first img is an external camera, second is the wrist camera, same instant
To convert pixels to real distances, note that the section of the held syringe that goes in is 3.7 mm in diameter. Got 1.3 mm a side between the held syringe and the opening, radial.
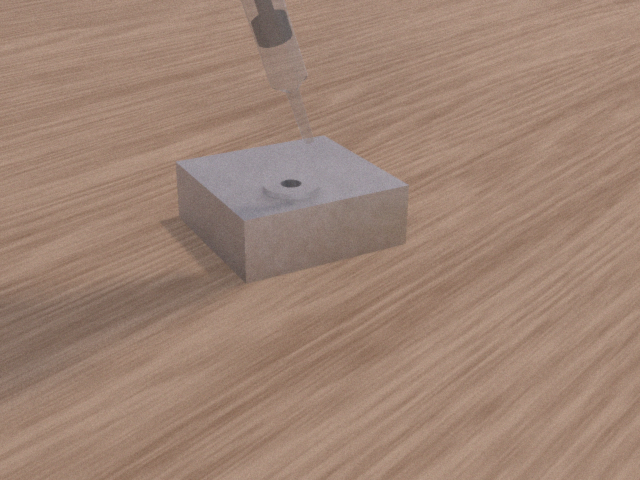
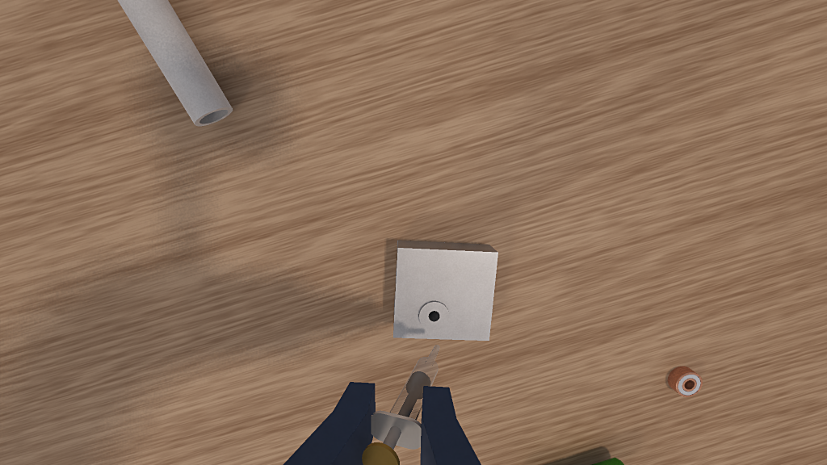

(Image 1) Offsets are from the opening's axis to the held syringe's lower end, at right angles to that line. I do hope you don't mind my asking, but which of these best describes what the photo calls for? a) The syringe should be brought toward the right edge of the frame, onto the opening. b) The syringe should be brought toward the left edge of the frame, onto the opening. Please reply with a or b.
b
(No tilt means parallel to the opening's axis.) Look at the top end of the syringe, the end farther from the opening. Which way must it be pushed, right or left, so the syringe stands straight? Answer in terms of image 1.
Right
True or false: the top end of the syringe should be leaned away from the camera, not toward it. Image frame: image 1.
True
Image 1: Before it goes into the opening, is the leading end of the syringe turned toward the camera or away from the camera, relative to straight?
away
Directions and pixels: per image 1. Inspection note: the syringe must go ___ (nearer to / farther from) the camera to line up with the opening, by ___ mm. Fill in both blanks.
Farther from, 8.4 mm
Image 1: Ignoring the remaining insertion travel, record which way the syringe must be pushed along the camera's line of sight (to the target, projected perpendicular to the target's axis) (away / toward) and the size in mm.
Away, 8.4 mm
